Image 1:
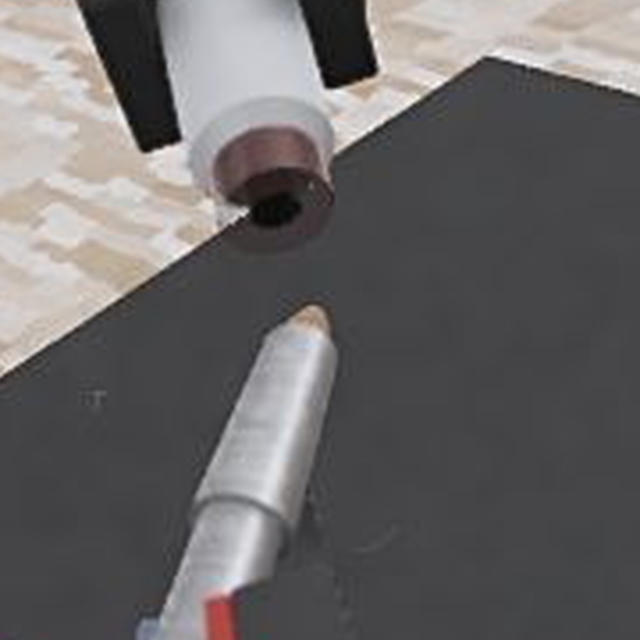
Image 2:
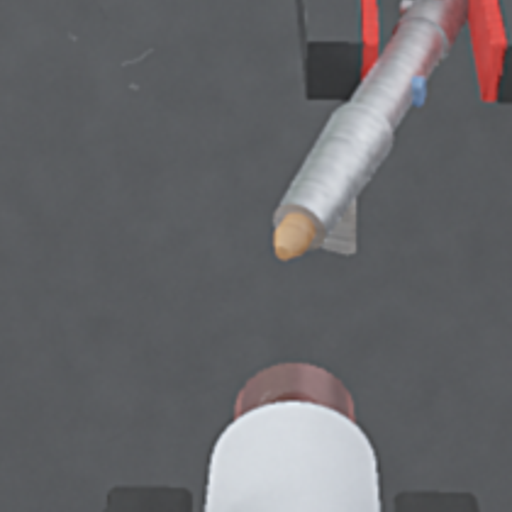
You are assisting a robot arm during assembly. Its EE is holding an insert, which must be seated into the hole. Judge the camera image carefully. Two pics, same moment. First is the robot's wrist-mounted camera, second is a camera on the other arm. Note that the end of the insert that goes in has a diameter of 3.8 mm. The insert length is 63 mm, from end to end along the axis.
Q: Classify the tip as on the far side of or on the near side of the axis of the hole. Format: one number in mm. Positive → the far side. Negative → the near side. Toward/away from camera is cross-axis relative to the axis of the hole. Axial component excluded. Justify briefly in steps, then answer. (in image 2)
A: Image 2: tip at (282, 253), hole at (294, 413)
Image 1: tip at (314, 314), hole at (276, 212)
Let g be the gap along the axis, d the offset away from image 2's camera, and s the offset to the right in image 2
s ≈ -1.6 mm
In image 2 it looks 15.9 mm out along the axis: 0.62 g - 0.79 d - 0.01 s = 15.9
In image 1 it looks 8.7 mm out along the axis: 0.73 g + 0.69 d + 0.06 s = 8.7
Solving: g = 17.8 mm, d = -6.1 mm
Answer: -6.1
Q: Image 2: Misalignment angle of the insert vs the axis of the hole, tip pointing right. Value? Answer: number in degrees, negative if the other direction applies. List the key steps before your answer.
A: Tip at (282, 253)
50 mm back along its center line: (422, 37)
If it were straight, that would be at (290, 83)
The difference has a component of 128.2 px right
At about 6.8 px/mm, that's 128.2 / 6.8 = 18.9 mm
Its back end leans asin(18.9 / 50) = 22° that way, so its tip points left
Answer: -22
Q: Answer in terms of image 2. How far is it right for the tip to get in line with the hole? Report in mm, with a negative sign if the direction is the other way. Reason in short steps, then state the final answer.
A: Tip at (282, 253), hole at (294, 413)
Gap along the axis ≈ 17.9 mm
Pushed straight in, it lands at (278, 356)
Its miss has a component of 18.2 px left
Scale that way ≈ 11.17 px/mm
Offset = 18.2 / 11.17 = 1.6 mm
Answer: 1.6
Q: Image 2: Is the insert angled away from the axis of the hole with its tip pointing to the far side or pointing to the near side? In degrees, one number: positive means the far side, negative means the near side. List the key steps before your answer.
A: Tip at (282, 253)
50 mm back along its center line: (422, 37)
If it were straight, that would be at (290, 83)
The difference has a component of 60.5 px to the near side
At about 6.42 px/mm, that's 60.5 / 6.42 = 9.4 mm
Its back end leans asin(9.4 / 50) = 11° that way, so its tip points to the far side
Answer: 11
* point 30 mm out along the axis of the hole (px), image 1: (339, 475)
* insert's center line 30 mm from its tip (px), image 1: (220, 587)
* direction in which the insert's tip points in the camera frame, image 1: [0.27, -0.81, 0.52]
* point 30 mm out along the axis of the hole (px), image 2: (297, 246)
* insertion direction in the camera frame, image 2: [-0.01, 0.32, -0.95]
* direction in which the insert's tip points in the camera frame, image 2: [-0.39, 0.46, -0.80]
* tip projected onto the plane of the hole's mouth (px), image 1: (276, 160)
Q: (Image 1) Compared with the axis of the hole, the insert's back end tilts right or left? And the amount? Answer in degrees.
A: left, 23 deg
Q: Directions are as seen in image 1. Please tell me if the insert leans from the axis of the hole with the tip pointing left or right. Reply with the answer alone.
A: right
